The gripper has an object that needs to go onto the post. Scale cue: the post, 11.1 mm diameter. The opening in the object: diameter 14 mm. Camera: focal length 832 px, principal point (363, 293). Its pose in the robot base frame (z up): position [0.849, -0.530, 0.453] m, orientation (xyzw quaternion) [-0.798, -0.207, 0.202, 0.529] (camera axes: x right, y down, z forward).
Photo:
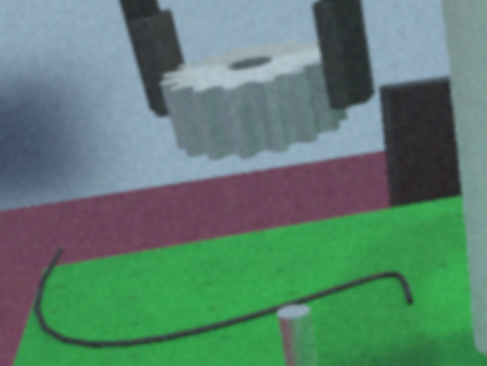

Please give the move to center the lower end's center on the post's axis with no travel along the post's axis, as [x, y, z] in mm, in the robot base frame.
[0.4, 1.1, 0.0]
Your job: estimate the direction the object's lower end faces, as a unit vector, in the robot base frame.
[-0.03, 0.14, -0.99]
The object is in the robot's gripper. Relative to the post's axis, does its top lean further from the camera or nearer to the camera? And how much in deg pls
Nearer, 7.3°
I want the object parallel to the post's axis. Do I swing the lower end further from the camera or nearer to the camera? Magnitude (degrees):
Nearer, 7.3°
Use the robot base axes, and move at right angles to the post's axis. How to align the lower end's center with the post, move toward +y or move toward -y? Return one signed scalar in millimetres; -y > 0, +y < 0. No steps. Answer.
-1.1
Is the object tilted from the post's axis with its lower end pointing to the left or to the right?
Right
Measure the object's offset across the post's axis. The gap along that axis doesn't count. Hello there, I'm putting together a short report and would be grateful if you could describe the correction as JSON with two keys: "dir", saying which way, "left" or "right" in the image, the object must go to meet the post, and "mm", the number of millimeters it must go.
{"dir": "right", "mm": 1.0}
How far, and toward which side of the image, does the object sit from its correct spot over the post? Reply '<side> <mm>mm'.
left 1.0mm
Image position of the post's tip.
(293, 311)
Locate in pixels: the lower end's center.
(263, 128)
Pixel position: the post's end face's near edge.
(294, 317)
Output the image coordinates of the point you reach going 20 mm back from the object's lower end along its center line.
(249, 63)
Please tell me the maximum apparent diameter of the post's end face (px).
33 px
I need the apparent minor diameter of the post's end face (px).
12 px
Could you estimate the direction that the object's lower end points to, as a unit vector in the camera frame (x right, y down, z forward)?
[0.15, 0.86, 0.48]
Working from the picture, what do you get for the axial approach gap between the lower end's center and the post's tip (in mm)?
61.7 mm
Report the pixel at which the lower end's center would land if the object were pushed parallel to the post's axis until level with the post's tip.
(290, 312)
